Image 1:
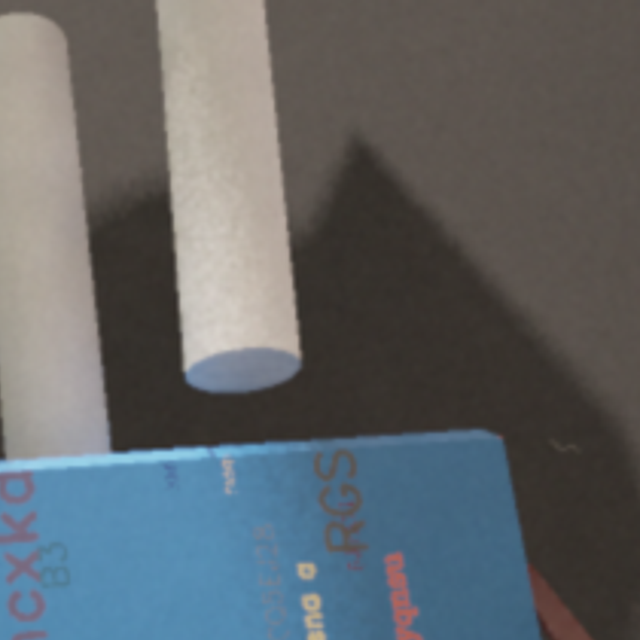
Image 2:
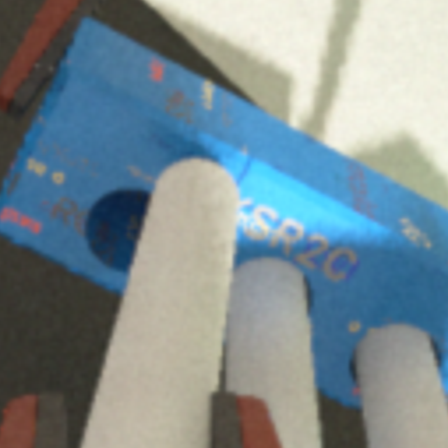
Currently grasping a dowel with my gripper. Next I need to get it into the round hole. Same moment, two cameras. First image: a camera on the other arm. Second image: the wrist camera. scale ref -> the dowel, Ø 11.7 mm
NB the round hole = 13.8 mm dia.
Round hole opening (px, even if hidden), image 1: [263, 487]
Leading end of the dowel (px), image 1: [242, 371]
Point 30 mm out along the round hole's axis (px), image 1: [229, 245]
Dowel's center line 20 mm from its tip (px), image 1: [227, 195]
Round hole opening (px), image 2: [130, 231]
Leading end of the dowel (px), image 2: [196, 200]
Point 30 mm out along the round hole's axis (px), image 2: [112, 334]
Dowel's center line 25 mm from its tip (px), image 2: [179, 284]
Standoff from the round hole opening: 9.2 mm
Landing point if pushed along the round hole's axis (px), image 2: [198, 174]
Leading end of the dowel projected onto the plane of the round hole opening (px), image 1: [254, 456]

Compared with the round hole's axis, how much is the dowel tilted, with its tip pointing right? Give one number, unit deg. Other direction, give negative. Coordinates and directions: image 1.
-2.6

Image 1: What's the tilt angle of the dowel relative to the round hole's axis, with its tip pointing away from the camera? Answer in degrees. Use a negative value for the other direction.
-1.5

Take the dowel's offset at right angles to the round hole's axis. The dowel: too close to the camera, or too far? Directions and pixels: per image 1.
Too close

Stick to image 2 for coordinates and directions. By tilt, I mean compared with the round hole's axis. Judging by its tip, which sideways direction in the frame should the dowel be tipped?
Left

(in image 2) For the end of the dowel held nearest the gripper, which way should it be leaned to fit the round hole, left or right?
right
